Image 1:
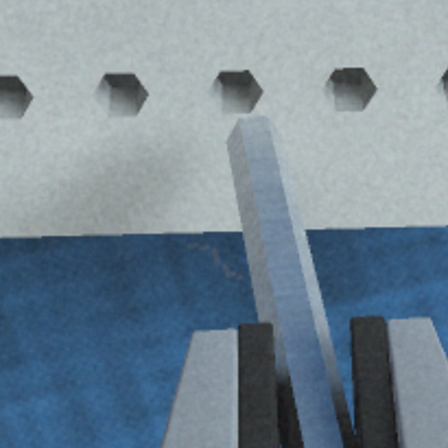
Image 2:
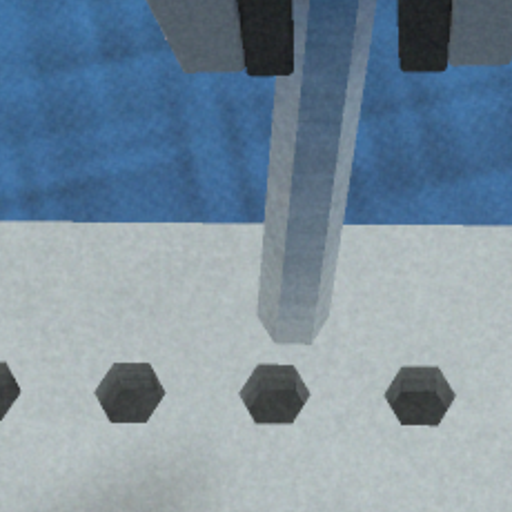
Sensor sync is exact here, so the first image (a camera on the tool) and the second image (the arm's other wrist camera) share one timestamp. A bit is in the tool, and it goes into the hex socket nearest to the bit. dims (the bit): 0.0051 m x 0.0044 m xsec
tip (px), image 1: [254, 137]
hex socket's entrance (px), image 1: [235, 92]
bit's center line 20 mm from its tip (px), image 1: [275, 239]
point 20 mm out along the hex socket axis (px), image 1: [235, 200]
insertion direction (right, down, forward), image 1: [-0.07, -0.49, 0.87]
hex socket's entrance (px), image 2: [274, 394]
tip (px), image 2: [292, 317]
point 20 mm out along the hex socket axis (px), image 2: [261, 297]
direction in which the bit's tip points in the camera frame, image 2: [-0.07, 0.47, 0.88]
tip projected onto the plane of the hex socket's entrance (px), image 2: [298, 373]
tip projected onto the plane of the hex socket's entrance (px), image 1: [253, 76]
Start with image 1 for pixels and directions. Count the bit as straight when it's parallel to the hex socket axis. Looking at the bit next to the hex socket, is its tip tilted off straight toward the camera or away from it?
Its tip is tilted off away from the camera.
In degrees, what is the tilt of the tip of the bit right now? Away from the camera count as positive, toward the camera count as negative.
+5°
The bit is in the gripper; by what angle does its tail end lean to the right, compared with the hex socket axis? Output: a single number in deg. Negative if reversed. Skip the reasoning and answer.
5
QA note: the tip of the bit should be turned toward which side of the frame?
Right
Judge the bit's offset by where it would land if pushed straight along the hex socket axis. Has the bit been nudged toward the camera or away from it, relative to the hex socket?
Toward it
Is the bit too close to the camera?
Yes.
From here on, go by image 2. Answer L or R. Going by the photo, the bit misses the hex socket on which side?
R
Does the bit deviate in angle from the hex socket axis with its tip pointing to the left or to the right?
left
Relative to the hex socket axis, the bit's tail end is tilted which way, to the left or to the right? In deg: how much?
5° right
